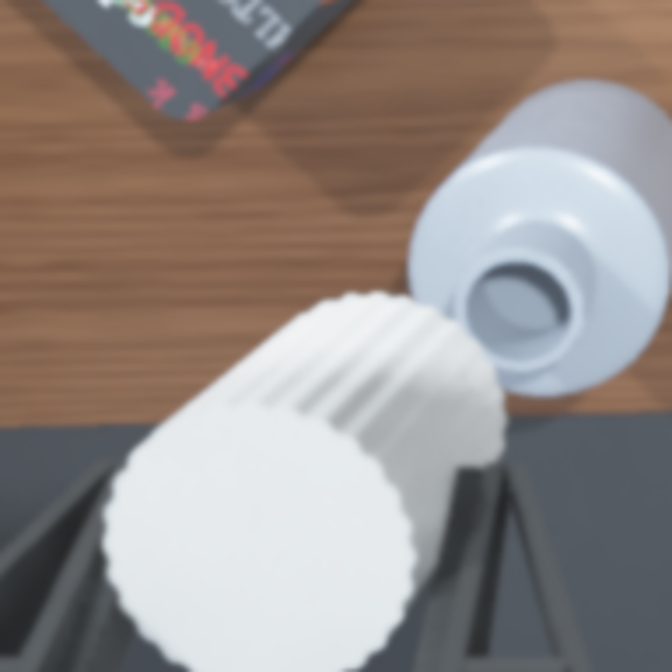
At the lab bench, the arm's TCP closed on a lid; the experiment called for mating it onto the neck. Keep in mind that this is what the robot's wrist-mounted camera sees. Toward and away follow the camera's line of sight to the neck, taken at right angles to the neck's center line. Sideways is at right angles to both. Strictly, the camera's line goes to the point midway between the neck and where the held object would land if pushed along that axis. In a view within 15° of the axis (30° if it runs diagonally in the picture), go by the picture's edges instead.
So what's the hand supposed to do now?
Tilt the lid's rear end 3 degrees to the right, pivoting on its leading end. Move the lid 6.9 mm to the right and 11.2 mm away from the viewer. Then guide it straight on.
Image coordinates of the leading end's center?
[381, 414]
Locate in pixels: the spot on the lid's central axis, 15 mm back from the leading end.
[325, 476]
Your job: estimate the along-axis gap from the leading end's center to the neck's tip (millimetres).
73.6
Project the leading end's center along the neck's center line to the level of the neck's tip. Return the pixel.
[515, 218]
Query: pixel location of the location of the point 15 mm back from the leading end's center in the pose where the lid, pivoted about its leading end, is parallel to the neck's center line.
[336, 480]
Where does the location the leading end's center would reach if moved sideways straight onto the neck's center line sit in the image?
[388, 546]
